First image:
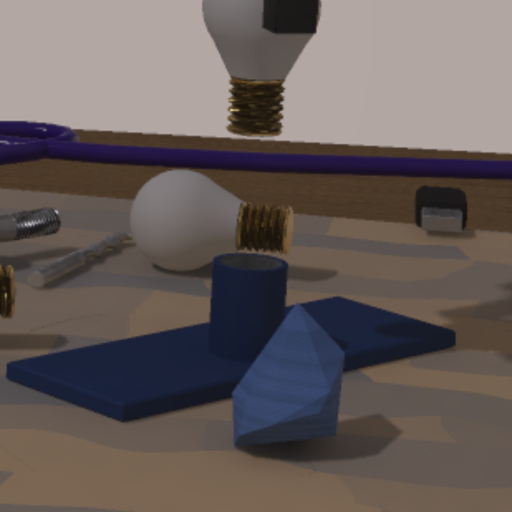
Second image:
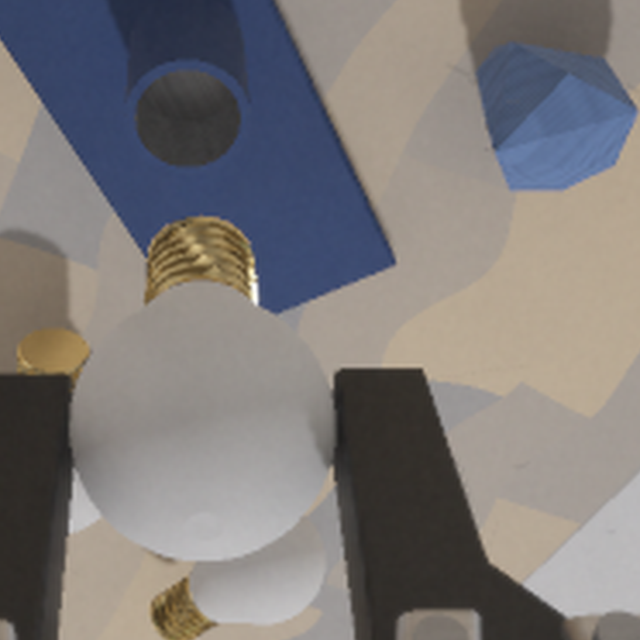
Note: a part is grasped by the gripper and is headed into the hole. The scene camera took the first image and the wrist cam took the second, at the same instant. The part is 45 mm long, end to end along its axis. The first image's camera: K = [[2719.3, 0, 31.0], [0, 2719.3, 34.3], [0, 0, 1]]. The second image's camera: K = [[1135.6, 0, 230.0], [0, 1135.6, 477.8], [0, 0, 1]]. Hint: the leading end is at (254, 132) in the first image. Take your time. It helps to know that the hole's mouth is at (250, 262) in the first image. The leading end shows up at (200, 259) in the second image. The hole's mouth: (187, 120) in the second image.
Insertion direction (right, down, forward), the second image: [-0.03, -0.72, 0.69]
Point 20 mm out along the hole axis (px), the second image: (189, 195)
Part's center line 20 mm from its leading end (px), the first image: (258, 50)
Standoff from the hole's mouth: 32.8 mm
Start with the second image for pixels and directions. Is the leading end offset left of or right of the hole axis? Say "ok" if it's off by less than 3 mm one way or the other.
ok
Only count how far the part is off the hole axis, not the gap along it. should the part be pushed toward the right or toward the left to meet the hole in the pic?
toward the left
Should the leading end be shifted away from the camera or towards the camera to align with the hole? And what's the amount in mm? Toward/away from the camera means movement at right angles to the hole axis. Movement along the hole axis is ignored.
1.4 mm towards
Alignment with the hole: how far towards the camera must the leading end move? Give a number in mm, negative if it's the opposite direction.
1.4
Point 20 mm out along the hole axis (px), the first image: (255, 182)
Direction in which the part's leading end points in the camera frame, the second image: [-0.03, -0.72, 0.70]
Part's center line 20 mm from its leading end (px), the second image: (201, 361)
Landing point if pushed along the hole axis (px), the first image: (246, 263)
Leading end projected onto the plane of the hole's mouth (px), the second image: (196, 129)
